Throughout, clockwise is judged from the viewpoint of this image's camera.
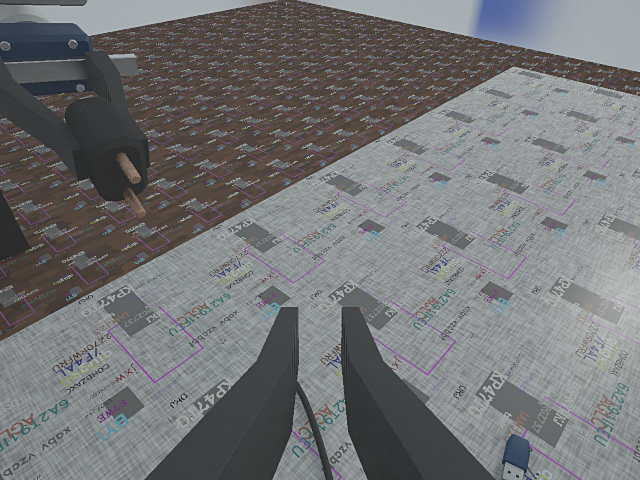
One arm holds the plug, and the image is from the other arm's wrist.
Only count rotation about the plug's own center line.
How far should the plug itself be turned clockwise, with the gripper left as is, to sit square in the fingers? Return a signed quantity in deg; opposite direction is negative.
4
